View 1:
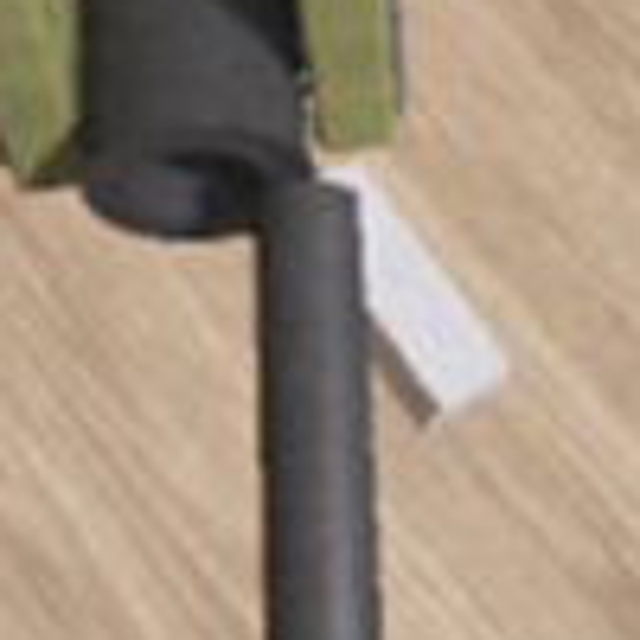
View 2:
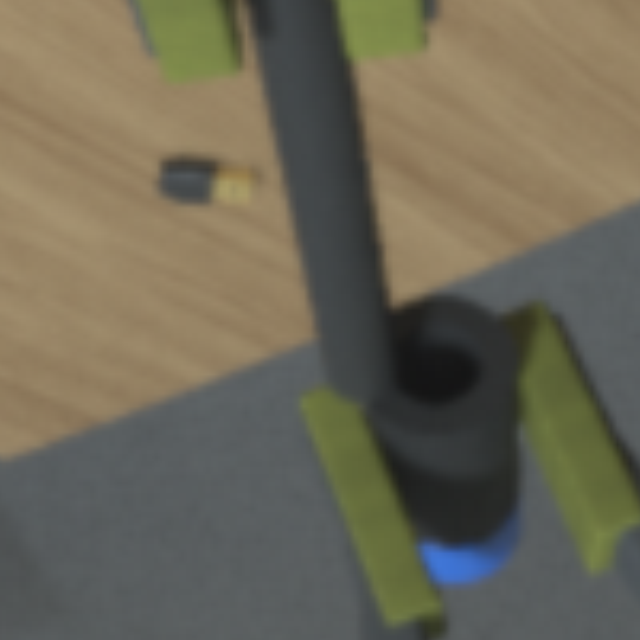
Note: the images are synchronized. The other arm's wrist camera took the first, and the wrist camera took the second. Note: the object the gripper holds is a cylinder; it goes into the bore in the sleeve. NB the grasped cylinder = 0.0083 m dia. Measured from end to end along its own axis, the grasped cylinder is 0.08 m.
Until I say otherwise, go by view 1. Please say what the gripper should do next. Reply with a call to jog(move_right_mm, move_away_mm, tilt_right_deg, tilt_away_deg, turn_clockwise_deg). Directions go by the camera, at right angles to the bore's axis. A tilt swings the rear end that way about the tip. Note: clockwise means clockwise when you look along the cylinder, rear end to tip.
jog(-8.0, -1.1, 2, -7, 0)
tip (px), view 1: (305, 201)
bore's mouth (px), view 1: (196, 187)
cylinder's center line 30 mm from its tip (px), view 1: (322, 606)
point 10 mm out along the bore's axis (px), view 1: (202, 309)
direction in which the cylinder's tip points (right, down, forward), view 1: [-0.01, -0.88, 0.47]
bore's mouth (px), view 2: (437, 363)
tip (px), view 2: (363, 371)
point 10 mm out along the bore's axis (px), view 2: (431, 319)
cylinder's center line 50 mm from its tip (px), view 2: (300, 38)
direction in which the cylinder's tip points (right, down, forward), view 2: [0.16, 0.74, 0.66]
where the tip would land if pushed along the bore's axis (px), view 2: (364, 376)
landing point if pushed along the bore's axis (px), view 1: (304, 187)
